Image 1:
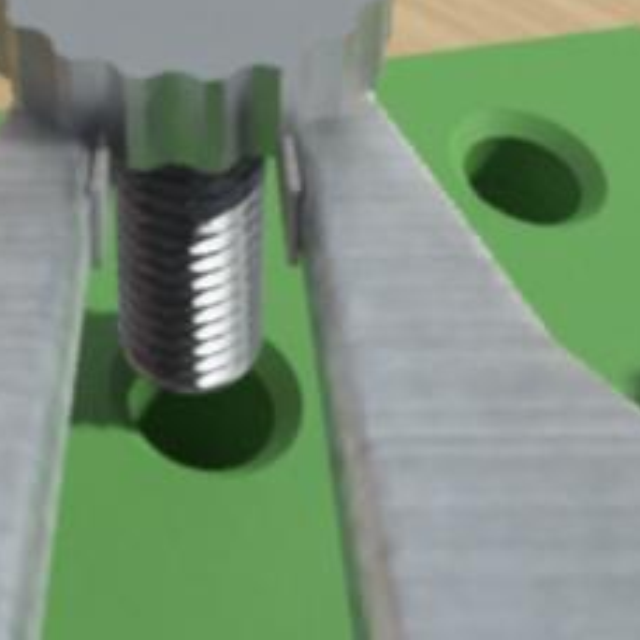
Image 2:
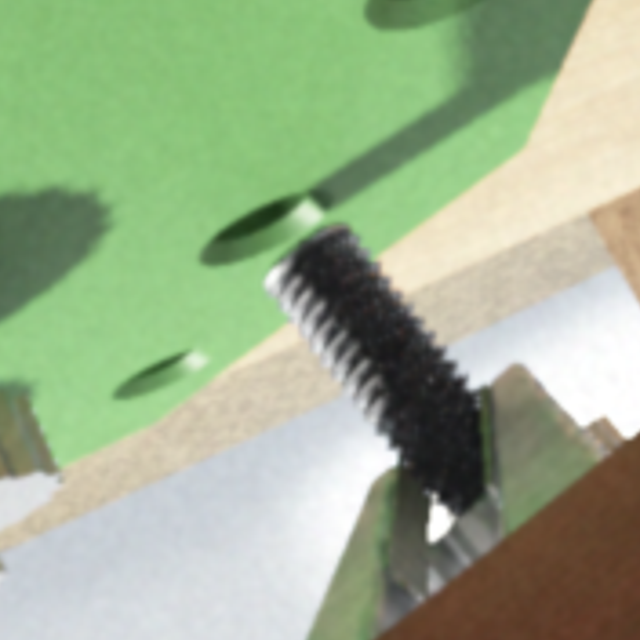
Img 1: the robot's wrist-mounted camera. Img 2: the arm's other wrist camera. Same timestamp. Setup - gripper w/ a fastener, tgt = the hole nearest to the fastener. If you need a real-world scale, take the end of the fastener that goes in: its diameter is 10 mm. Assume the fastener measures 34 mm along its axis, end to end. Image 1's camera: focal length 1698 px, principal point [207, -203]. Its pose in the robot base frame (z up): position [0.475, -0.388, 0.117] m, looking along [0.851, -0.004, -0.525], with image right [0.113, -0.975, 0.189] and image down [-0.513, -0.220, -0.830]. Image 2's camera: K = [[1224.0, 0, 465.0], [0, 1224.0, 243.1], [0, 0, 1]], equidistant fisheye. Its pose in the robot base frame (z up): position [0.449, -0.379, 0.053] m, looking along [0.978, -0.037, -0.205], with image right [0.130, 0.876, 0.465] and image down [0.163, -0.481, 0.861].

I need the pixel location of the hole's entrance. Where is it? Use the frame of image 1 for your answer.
[207, 391]
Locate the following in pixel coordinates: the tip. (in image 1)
[190, 337]
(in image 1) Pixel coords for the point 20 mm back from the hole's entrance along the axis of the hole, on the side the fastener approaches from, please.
[267, 186]
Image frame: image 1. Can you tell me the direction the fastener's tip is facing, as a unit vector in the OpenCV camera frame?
[0.00, 0.84, 0.54]
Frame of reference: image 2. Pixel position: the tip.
[306, 255]
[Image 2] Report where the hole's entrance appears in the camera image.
[266, 229]
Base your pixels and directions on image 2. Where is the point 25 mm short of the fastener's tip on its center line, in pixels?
[477, 474]
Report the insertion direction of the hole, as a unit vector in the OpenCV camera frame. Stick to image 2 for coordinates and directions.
[-0.46, -0.86, 0.21]
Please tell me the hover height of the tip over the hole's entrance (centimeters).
0.36 cm
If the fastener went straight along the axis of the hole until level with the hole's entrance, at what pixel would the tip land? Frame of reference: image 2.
[288, 220]
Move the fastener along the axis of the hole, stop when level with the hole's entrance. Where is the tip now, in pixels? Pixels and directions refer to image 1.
[181, 372]
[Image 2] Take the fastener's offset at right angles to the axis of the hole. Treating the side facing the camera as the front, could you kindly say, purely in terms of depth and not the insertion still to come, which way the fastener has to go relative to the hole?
Toward the front
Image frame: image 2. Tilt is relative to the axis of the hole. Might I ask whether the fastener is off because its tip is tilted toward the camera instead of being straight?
No
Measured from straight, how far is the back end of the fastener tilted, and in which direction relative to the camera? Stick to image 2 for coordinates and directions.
4°, toward the camera
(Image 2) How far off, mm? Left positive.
-2.1 mm
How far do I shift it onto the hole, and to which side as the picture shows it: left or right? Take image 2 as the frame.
2.1 mm to the left
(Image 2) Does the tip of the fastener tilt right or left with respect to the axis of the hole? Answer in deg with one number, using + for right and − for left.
-10
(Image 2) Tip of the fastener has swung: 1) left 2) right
1
